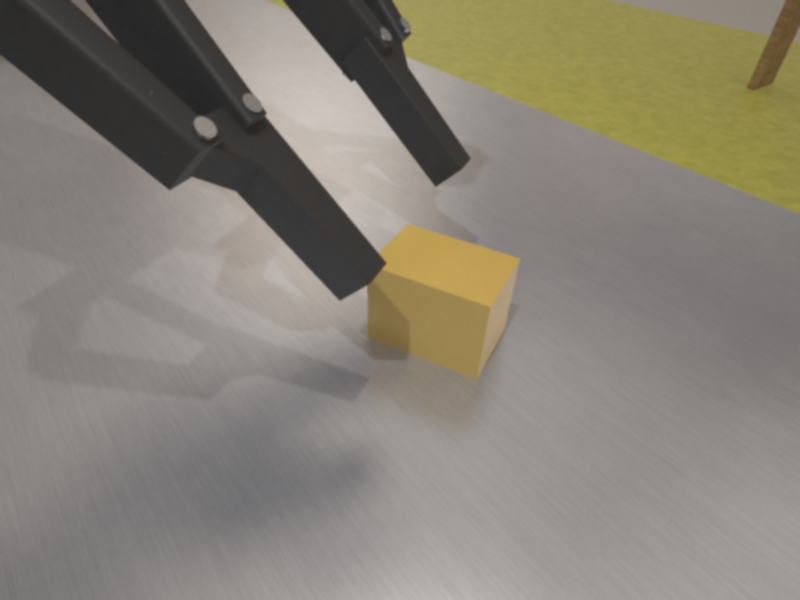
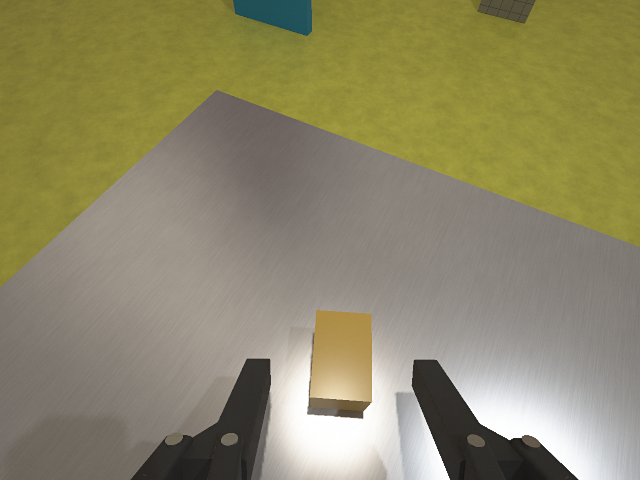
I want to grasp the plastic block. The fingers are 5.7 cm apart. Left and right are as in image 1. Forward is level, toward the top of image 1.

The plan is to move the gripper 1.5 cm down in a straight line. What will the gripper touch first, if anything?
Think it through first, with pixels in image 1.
Path of the gripper's tip: [415, 219] to [412, 261]
Height above the table: 4.0 cm to 2.5 cm
Nothing is in the way.
Answer: Nothing
